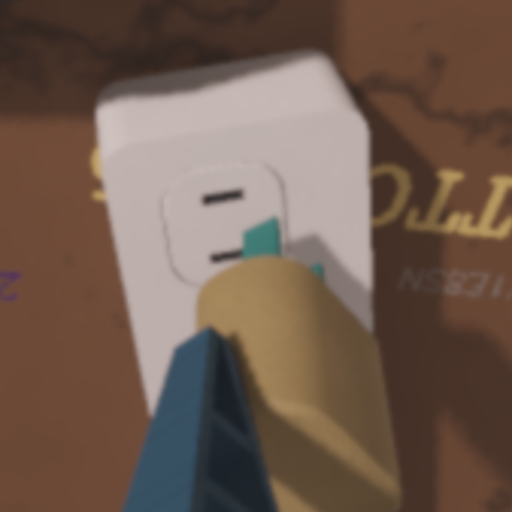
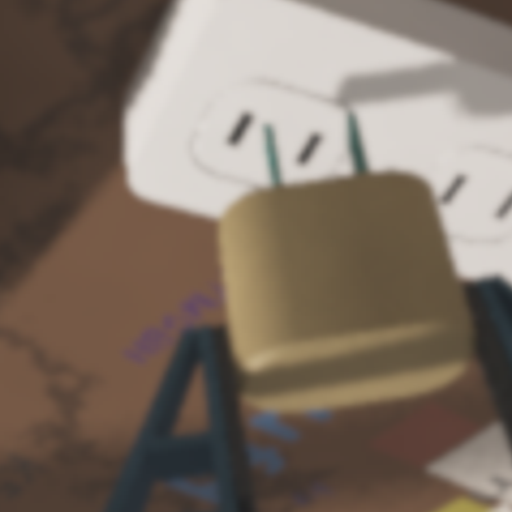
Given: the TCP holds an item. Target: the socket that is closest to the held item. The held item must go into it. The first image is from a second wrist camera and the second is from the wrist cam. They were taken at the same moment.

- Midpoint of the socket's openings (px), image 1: [226, 227]
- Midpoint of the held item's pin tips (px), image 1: [283, 248]
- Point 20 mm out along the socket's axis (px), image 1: [247, 307]
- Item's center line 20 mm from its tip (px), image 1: [289, 343]
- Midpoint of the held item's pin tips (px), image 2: [309, 129]
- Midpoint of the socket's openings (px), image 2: [275, 139]
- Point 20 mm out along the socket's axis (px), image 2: [295, 222]
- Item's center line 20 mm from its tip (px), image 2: [330, 234]
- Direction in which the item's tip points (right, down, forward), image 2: [-0.09, -0.67, 0.74]
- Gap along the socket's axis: 7.2 mm
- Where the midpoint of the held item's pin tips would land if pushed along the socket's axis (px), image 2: [301, 102]
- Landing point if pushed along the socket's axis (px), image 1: [274, 221]

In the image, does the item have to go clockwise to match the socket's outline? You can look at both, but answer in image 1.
Yes.

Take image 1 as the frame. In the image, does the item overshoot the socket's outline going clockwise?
No.

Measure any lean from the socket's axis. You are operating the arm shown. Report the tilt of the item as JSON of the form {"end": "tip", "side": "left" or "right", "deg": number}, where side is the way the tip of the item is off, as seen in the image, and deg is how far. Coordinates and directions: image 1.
{"end": "tip", "side": "right", "deg": 10}

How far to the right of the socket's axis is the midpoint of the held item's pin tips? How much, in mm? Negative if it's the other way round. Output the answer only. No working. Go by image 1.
8.1

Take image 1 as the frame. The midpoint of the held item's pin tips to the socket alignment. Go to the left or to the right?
Left

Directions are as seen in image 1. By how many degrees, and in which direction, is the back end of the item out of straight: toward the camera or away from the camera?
2°, away from the camera

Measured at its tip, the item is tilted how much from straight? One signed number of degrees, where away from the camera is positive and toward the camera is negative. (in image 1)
-2°

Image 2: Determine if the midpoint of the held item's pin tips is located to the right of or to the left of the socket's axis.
Right
